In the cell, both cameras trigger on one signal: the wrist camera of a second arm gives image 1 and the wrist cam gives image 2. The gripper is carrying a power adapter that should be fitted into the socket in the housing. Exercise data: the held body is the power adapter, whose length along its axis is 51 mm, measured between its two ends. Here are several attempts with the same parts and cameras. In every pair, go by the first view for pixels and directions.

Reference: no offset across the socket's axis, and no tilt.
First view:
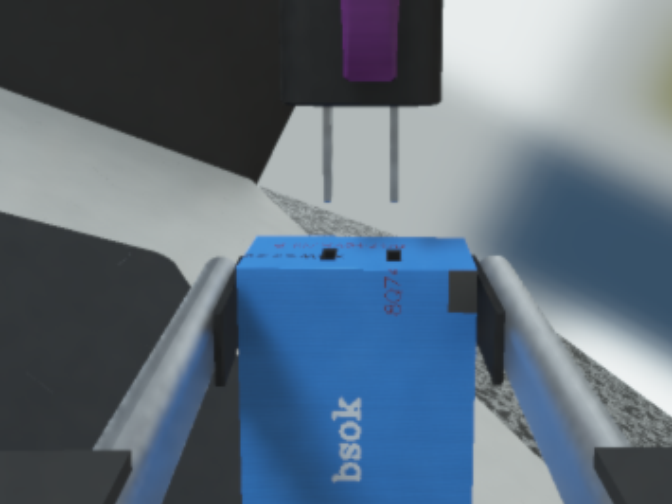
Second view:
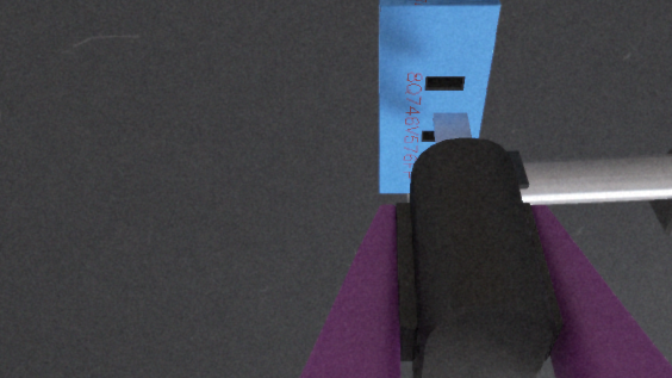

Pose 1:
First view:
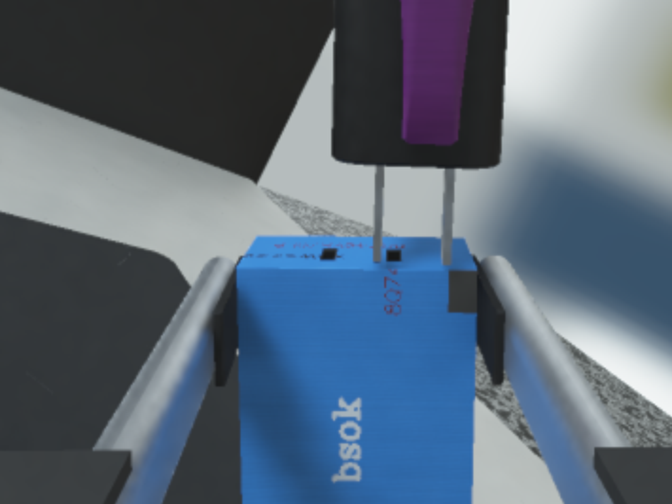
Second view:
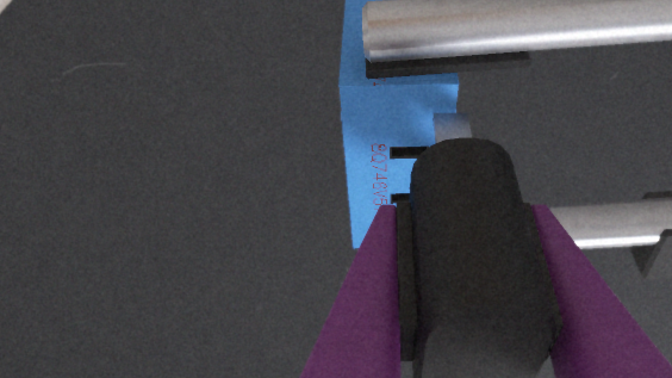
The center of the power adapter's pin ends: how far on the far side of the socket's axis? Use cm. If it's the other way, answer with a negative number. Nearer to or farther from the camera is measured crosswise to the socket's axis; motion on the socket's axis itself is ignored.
-0.71

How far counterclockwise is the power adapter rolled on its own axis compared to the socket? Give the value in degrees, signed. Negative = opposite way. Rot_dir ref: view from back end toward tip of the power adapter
-1

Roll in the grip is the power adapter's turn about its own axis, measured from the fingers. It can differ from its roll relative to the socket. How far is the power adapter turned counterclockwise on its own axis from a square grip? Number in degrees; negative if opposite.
0

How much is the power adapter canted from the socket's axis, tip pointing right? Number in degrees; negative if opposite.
-2

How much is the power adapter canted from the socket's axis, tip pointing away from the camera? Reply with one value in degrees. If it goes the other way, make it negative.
0
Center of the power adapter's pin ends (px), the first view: [411, 260]
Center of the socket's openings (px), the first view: [361, 254]

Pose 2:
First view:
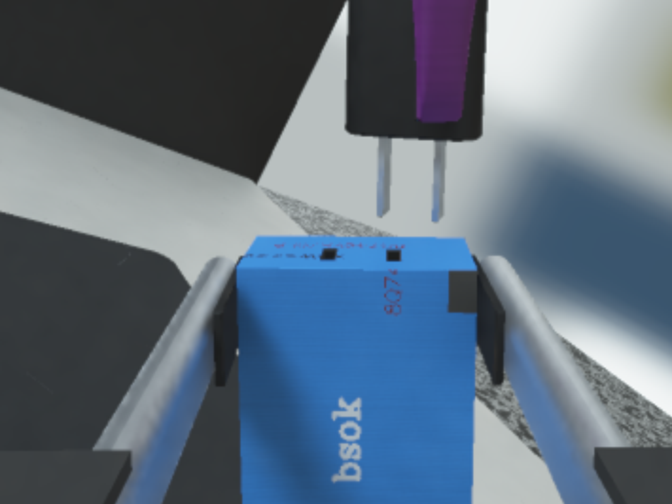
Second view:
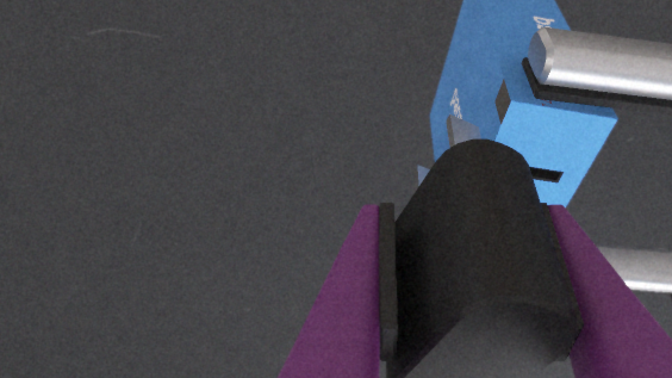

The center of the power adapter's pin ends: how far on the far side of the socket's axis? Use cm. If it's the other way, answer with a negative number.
2.28

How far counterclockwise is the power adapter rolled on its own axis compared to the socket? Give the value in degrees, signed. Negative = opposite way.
-15

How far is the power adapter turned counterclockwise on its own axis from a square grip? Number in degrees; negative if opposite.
-25

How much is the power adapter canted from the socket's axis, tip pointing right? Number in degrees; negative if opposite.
-1

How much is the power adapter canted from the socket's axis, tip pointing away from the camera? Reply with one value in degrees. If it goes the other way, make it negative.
-1
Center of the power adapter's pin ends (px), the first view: [409, 217]
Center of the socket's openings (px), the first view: [361, 254]

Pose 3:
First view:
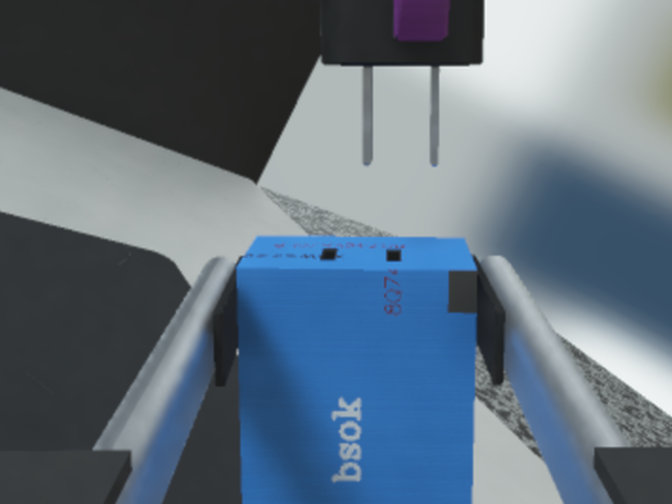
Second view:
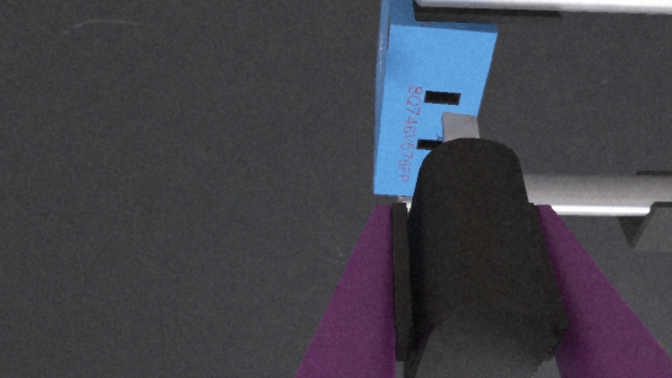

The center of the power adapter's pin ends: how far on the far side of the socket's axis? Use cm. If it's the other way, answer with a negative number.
-0.02

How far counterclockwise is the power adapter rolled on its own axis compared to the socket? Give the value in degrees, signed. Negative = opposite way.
-2

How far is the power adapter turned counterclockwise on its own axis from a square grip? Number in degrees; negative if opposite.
-7

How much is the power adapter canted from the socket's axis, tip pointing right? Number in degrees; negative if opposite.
0

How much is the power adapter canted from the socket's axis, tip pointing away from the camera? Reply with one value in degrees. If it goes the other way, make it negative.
-1
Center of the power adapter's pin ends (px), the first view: [400, 163]
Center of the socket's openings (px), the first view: [361, 254]

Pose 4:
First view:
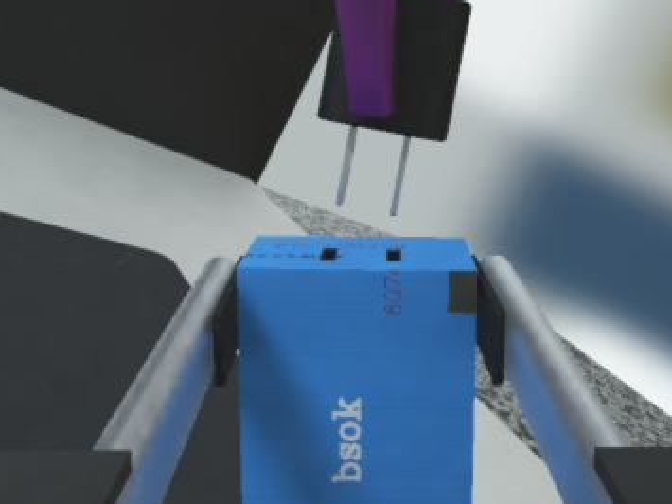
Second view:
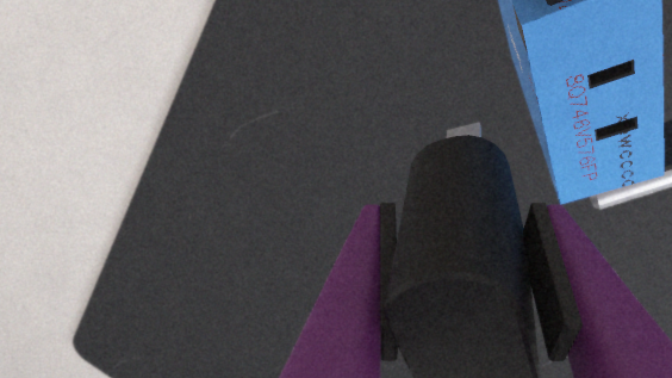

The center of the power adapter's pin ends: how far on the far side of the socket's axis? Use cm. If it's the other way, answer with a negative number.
2.75

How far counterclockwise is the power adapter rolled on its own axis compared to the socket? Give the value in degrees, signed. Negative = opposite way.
-3

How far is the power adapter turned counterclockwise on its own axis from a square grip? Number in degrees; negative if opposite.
20

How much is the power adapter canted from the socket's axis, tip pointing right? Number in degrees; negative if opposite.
-11

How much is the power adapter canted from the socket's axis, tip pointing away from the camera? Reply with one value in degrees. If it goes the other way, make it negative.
-5
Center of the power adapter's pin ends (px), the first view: [366, 208]
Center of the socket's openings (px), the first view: [361, 254]

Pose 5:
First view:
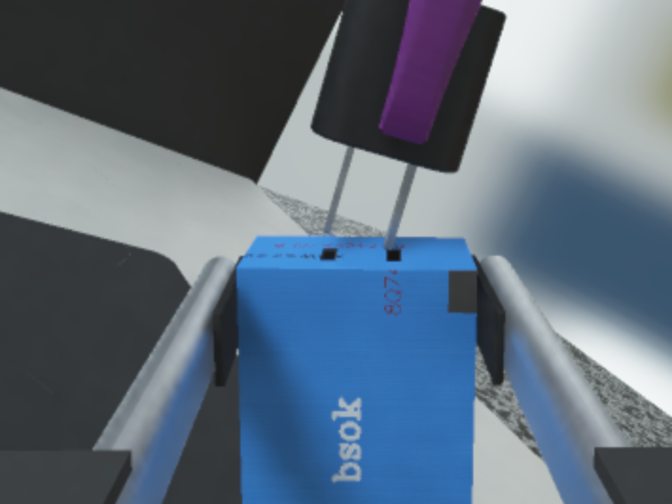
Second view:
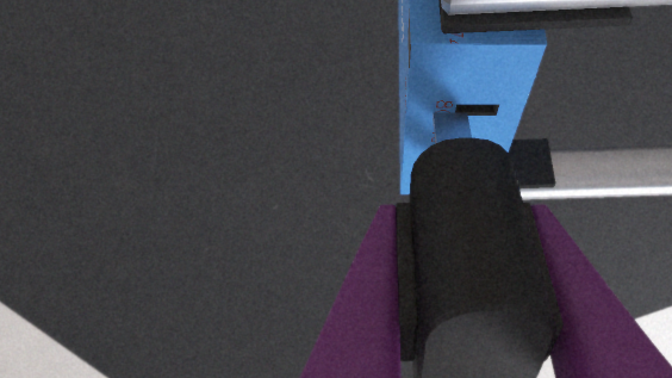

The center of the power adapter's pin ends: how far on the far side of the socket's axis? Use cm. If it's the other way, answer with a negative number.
0.49

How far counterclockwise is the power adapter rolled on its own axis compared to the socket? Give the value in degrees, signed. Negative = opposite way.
0

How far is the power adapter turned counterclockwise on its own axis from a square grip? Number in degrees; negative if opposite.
0

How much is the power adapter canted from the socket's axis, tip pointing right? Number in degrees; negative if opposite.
-16

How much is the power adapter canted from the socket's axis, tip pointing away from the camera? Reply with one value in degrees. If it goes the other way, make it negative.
1
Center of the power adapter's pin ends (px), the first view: [357, 237]
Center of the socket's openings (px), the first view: [361, 254]
